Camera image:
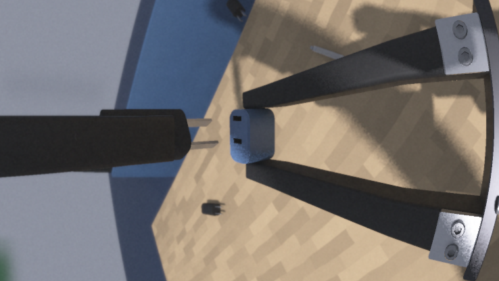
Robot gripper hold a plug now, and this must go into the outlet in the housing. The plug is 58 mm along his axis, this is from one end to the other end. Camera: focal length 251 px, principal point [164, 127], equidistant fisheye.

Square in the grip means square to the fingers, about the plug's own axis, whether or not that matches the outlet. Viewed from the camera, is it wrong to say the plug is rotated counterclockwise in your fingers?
No
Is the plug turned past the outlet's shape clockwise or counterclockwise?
counterclockwise
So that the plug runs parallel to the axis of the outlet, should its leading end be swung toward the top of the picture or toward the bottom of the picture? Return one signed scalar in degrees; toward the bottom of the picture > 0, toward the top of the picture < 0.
-2
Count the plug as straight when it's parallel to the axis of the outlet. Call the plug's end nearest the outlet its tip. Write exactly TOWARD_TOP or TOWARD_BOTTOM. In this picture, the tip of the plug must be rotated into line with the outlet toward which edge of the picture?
TOWARD_TOP
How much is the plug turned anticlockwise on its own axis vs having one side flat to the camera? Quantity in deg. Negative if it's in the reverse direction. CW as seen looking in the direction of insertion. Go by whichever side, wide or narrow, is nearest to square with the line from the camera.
25
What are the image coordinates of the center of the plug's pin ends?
[212, 133]
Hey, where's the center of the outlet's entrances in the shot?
[237, 129]
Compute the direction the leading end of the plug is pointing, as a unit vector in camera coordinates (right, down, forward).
[0.93, -0.03, 0.36]
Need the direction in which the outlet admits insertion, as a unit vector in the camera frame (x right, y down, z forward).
[0.93, -0.07, 0.36]
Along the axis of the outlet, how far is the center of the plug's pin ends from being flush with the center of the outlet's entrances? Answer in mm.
17 mm
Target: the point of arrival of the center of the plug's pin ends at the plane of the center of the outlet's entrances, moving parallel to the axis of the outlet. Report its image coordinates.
[237, 130]
